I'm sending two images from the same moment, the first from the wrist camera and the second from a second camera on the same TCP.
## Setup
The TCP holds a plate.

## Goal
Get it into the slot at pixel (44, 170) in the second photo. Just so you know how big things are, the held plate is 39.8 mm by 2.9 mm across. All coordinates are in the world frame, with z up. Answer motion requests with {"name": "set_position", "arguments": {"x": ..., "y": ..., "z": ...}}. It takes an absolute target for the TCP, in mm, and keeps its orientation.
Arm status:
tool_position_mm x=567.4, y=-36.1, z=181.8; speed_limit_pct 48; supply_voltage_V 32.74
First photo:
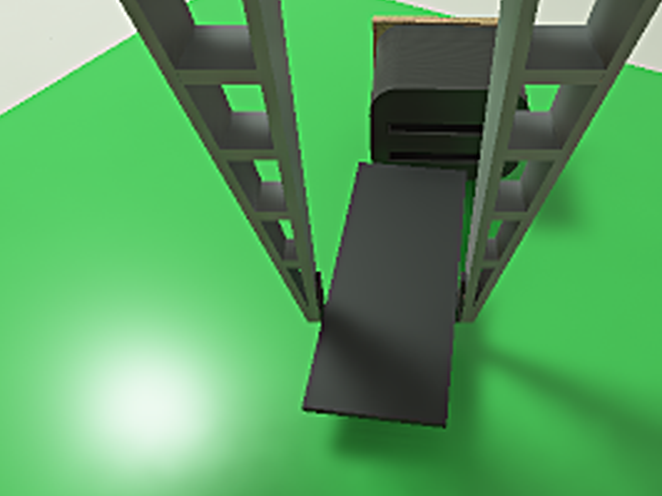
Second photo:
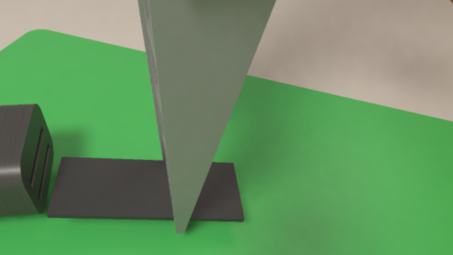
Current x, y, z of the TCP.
x=567.4, y=-36.1, z=181.8
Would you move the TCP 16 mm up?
{"name": "set_position", "arguments": {"x": 567.4, "y": -36.1, "z": 197.8}}
